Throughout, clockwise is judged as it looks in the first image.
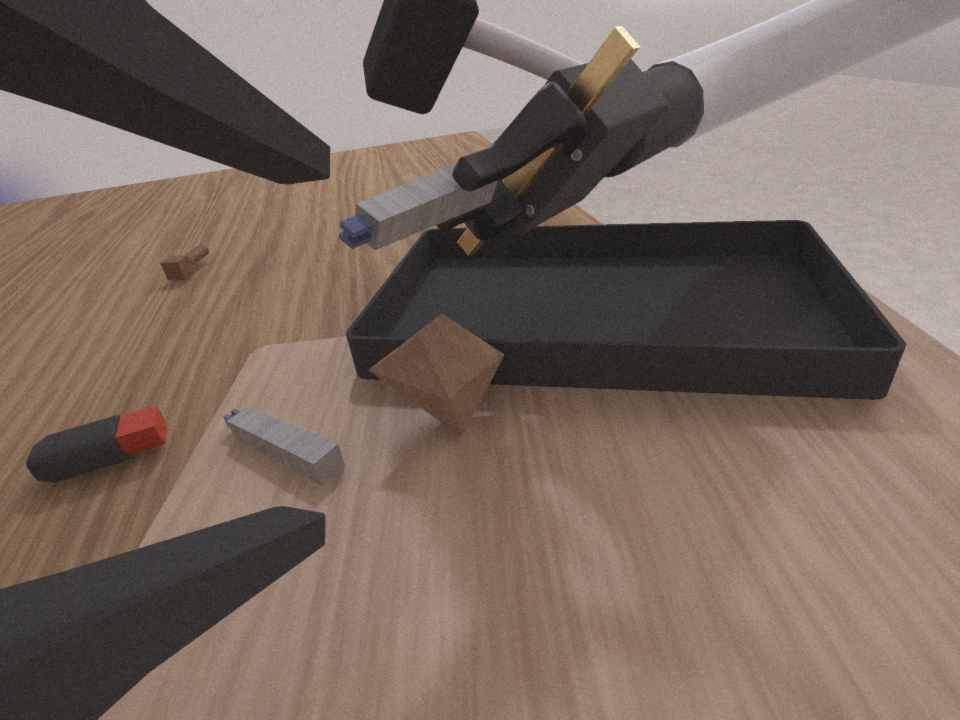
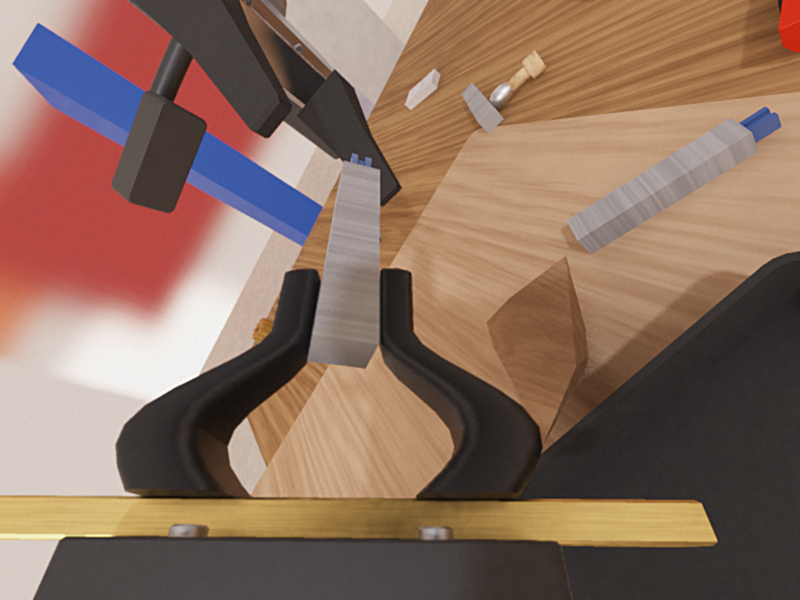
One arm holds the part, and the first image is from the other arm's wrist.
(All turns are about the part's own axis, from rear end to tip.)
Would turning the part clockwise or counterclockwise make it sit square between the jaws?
Clockwise
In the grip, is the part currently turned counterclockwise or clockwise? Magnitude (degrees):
Counterclockwise, 17°
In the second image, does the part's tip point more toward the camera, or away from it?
Away
